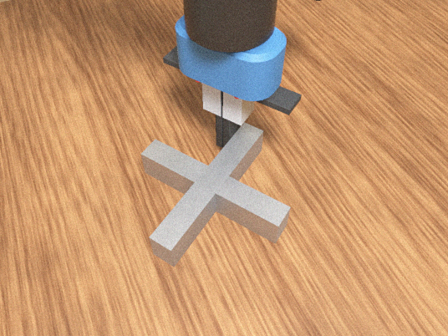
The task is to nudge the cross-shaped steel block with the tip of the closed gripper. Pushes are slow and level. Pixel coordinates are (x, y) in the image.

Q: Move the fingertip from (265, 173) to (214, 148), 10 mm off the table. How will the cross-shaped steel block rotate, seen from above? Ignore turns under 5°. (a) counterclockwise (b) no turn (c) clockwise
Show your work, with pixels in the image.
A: In the image, it goes mostly left.
The center of mass is at (212, 188).
The push's line passes above the center of mass.
Pushing left, above the center of mass, turns it counterclockwise.
Answer: a
